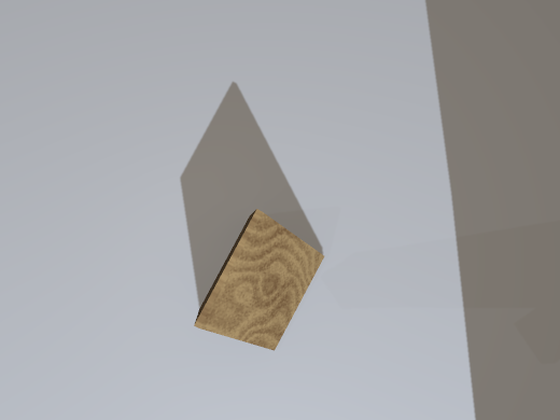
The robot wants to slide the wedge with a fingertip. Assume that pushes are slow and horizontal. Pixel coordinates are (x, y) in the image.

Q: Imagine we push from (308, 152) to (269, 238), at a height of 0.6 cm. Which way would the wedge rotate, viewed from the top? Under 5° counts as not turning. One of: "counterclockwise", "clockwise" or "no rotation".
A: no rotation
